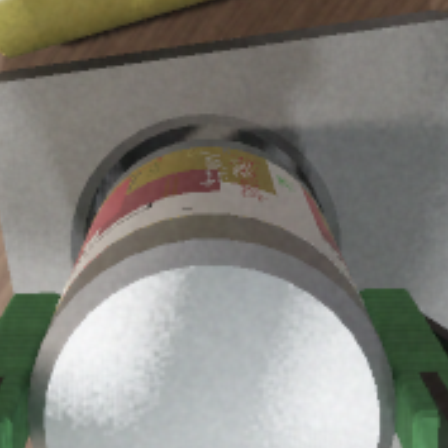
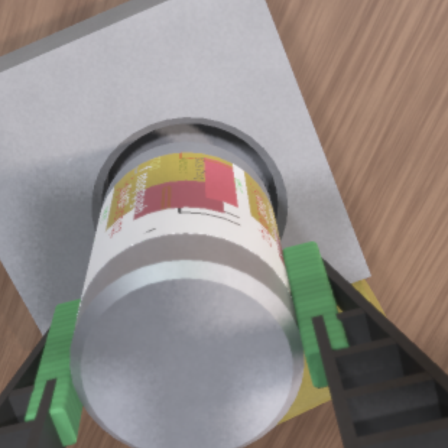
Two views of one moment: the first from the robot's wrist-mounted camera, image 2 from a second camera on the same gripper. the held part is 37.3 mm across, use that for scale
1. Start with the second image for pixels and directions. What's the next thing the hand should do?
It's lined up and straight, so guide it straight in.
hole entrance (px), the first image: (205, 247)
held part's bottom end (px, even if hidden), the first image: (209, 253)
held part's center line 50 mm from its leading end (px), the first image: (211, 389)
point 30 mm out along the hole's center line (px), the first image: (207, 312)
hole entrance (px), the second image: (189, 211)
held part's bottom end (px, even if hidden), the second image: (187, 219)
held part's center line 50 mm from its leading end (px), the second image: (186, 343)
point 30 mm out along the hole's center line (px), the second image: (188, 274)
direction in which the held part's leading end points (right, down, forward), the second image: [0.02, -0.39, 0.92]
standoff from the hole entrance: 0.37 cm
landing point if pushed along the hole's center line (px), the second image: (187, 212)
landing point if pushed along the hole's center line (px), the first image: (209, 246)
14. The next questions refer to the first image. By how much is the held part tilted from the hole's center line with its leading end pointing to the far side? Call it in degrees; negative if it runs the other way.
-0.1
